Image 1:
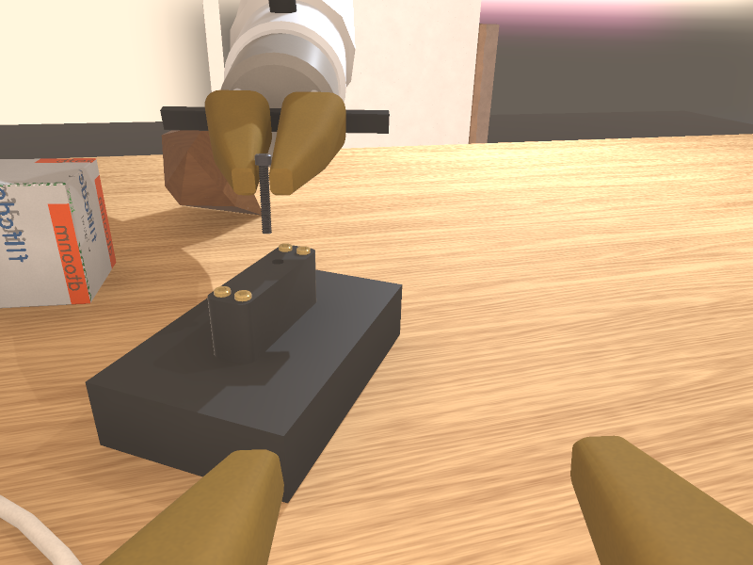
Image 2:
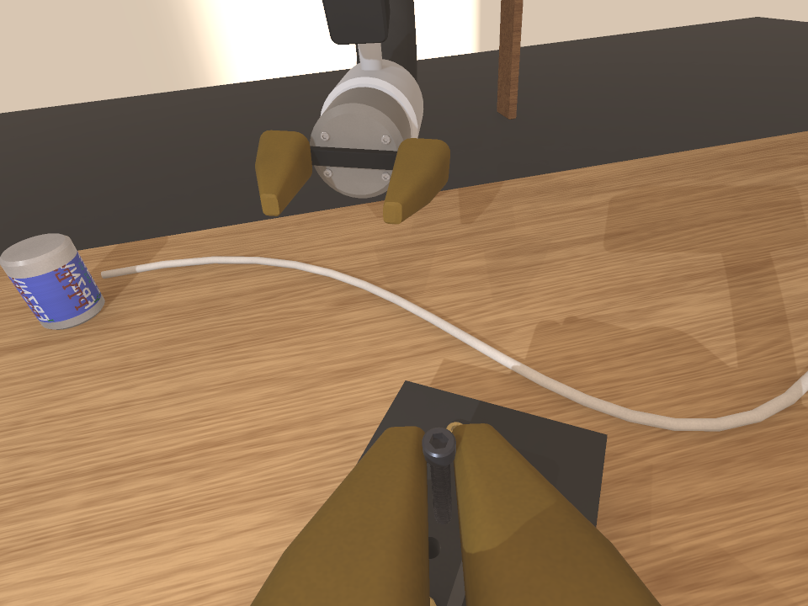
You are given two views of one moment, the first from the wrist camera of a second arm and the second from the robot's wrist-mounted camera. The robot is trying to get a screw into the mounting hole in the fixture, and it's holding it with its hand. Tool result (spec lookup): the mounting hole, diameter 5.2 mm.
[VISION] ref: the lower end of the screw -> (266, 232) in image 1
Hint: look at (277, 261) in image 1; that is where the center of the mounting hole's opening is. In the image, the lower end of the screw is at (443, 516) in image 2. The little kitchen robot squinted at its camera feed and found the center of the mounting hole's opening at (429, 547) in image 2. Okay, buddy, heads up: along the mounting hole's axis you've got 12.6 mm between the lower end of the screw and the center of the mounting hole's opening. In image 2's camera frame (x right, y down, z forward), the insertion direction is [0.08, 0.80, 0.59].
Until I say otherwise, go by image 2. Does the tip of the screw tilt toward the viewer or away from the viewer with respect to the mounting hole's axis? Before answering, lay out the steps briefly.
If it were straight, the screw would be seen about 29° from end-on
It's seen about 24° from end-on
Its back end leans 29 - 24 = 5° toward the viewer, so its tip points away from the viewer
Answer: Away

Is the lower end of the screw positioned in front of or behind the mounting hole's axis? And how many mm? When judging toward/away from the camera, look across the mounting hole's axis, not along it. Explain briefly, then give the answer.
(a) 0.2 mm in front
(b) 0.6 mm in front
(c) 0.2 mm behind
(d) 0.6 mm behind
Image 2: tip at (443, 516), mounting hole at (429, 547)
Image 1: tip at (266, 232), mounting hole at (277, 261)
Let g be the gap along the axis, d the offset away from image 2's camera, and s the offset to the right in image 2
s ≈ 3.5 mm
In image 2 it looks 6.0 mm out along the axis: 0.44 g + 0.9 d - 0.03 s = 6.0
In image 1 it looks 11.5 mm out along the axis: 0.92 g - 0.38 d + 0.04 s = 11.5
Solving: g = 12.6 mm, d = 0.6 mm
Answer: d
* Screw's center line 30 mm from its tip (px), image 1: (263, 155)
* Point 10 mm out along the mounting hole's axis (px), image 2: (427, 525)
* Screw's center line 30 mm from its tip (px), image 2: (438, 441)
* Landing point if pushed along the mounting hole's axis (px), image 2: (444, 544)
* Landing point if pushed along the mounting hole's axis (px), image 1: (268, 262)

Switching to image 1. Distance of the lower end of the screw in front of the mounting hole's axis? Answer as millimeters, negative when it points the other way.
0.3
